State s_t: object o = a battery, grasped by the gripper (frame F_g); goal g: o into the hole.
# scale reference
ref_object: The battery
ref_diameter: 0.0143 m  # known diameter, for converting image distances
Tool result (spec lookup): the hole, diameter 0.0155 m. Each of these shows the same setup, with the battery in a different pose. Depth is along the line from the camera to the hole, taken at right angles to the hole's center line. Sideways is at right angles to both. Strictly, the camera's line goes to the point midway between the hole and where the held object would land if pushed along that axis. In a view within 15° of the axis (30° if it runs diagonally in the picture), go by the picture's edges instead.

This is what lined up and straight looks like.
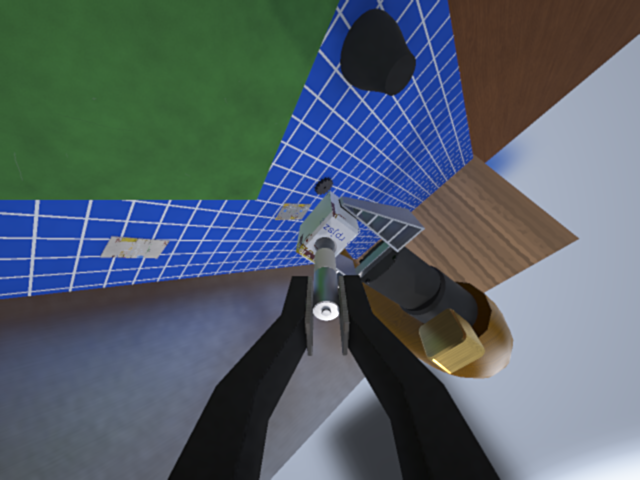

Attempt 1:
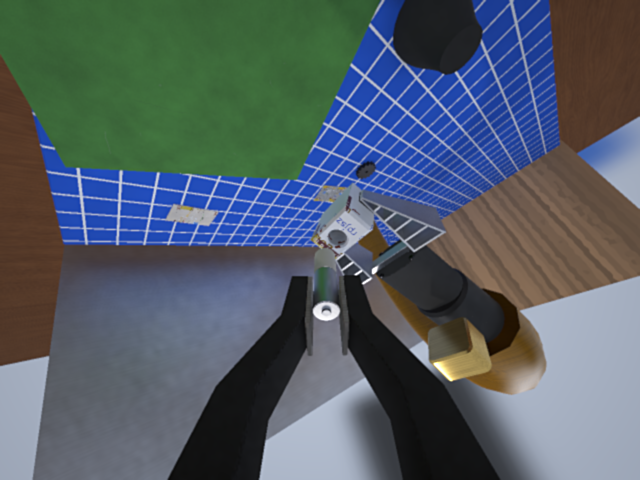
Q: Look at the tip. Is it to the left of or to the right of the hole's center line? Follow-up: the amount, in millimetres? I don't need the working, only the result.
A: Left, 4.7 mm

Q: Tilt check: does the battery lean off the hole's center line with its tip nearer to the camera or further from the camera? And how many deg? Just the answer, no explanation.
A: Further, 8.1 deg
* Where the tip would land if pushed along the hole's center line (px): (331, 237)
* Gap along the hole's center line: 23.0 mm

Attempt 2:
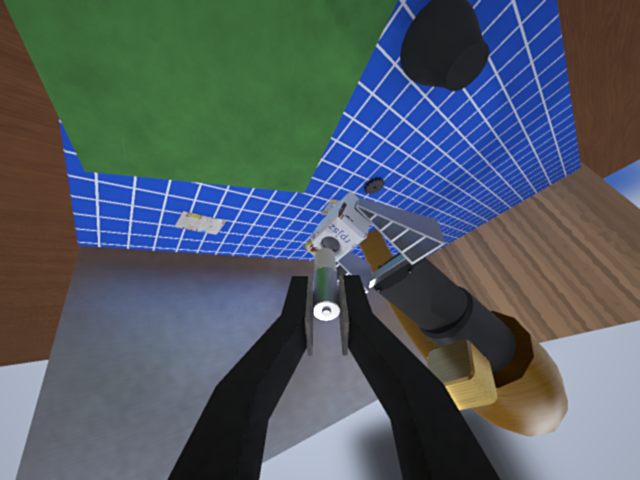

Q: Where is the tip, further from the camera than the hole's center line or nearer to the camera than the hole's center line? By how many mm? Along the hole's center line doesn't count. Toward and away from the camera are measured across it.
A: 0.0 mm

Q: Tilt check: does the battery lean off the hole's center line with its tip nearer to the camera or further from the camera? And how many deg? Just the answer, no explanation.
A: Further, 7.0 deg
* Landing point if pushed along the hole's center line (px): (329, 246)
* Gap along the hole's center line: 13.4 mm

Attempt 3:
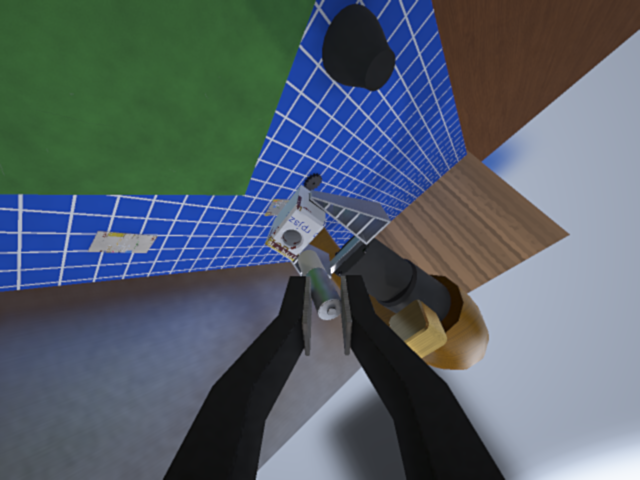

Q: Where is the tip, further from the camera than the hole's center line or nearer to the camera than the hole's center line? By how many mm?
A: Further, 0.7 mm

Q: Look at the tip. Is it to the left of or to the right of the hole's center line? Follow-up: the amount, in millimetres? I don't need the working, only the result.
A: Right, 13.5 mm

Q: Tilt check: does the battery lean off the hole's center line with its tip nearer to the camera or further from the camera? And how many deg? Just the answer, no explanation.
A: Further, 5.0 deg
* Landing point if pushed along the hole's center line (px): (308, 242)
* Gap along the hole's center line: 21.2 mm

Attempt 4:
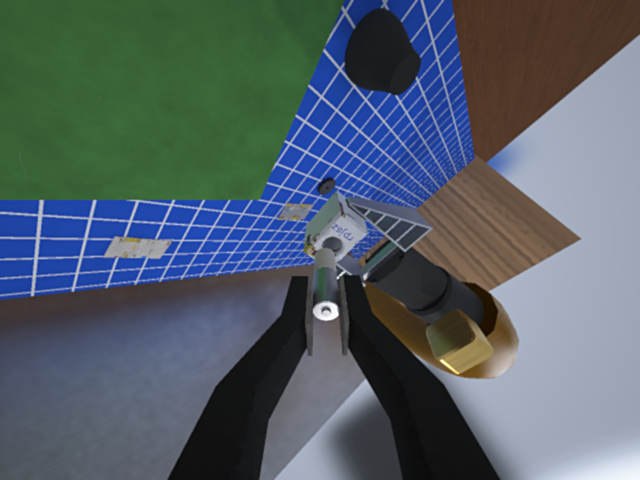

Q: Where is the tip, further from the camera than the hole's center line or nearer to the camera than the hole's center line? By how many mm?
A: Further, 0.3 mm

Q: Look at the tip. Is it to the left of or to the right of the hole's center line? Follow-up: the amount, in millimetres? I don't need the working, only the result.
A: Left, 5.9 mm

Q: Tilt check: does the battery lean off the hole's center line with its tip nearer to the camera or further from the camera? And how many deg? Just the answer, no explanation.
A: 0.0 deg
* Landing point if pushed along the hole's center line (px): (324, 247)
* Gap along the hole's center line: 11.4 mm

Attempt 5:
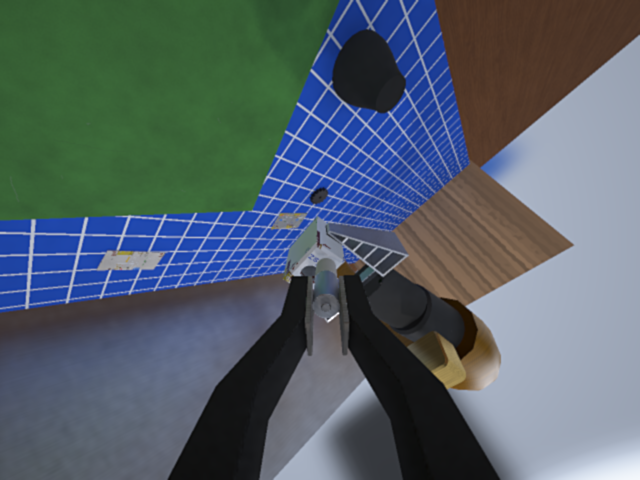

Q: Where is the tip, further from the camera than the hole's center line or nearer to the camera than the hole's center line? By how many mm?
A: Nearer, 12.9 mm

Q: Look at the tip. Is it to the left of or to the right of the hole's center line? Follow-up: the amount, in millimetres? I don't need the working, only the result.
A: Right, 11.6 mm

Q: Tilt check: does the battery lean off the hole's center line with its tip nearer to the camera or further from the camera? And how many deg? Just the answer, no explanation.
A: Further, 13.6 deg
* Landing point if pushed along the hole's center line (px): (325, 261)
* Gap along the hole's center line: 6.8 mm

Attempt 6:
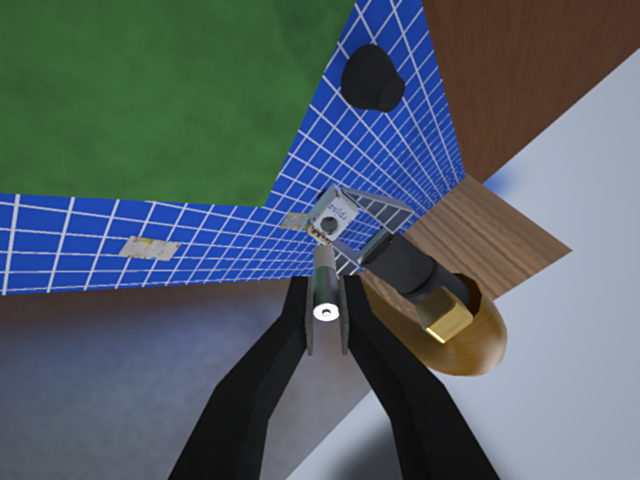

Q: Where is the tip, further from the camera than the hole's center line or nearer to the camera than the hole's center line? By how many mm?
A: Further, 2.8 mm

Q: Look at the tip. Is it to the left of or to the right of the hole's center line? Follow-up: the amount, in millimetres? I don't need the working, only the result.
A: Left, 5.3 mm

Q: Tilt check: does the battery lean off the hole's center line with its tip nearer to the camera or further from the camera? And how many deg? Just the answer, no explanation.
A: Nearer, 10.0 deg
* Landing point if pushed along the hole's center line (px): (323, 228)
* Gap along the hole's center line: 45.4 mm

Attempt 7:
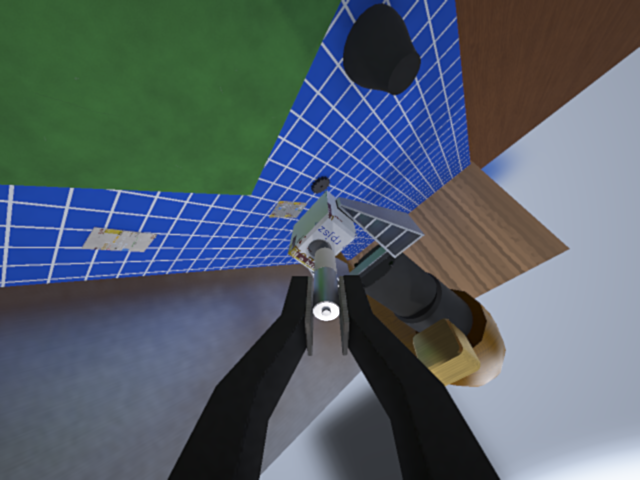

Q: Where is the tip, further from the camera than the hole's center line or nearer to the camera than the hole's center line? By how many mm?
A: Further, 3.4 mm

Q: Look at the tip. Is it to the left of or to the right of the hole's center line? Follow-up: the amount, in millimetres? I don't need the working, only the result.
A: Right, 4.3 mm

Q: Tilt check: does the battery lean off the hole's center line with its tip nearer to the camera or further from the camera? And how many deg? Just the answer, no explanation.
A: 0.0 deg
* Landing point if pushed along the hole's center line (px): (324, 253)
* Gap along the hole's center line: 2.4 mm
